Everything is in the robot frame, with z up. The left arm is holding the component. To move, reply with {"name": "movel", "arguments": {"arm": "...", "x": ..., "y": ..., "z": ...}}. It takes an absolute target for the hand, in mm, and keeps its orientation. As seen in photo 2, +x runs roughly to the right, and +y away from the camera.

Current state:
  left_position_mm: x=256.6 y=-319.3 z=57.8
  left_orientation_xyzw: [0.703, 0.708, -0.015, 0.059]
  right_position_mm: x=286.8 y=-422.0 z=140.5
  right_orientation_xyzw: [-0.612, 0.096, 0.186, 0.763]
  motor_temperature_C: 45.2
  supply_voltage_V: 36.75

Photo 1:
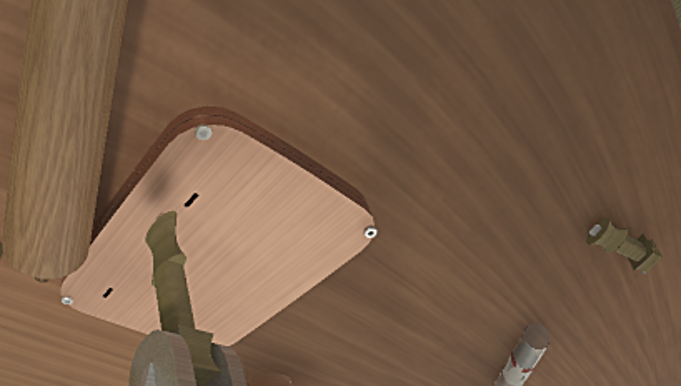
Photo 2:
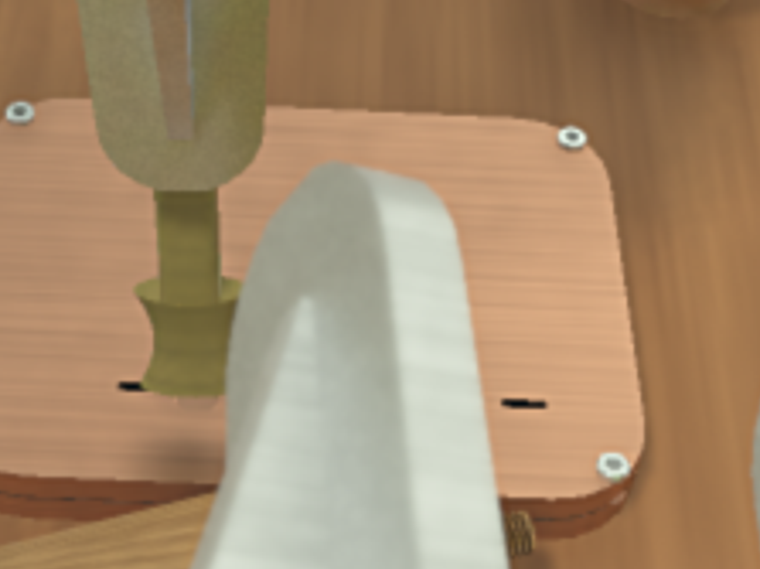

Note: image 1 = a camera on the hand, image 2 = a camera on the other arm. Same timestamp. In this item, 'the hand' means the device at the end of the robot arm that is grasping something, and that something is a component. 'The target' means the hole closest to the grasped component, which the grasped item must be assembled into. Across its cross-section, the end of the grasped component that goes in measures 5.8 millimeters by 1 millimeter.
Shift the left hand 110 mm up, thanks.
{"name": "movel", "arguments": {"arm": "left", "x": 256.6, "y": -319.3, "z": 167.8}}
